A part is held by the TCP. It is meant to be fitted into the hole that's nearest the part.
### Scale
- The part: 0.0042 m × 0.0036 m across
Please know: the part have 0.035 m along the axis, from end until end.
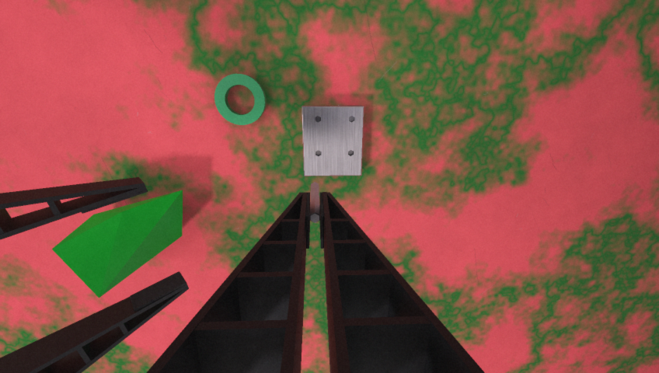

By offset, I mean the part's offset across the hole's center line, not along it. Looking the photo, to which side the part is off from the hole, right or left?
Left

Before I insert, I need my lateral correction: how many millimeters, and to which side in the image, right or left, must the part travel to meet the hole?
2.6 mm, right
